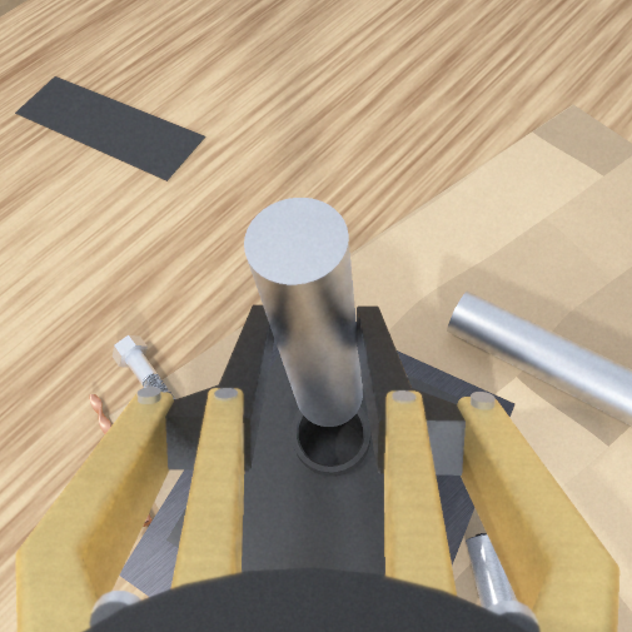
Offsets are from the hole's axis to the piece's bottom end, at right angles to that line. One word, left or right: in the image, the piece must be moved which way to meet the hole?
left

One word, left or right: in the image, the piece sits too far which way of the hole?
right

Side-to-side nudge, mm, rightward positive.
-2.4 mm

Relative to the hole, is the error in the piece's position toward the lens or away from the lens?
Away from the lens

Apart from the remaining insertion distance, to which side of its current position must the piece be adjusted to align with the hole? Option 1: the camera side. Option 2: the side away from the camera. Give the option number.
1
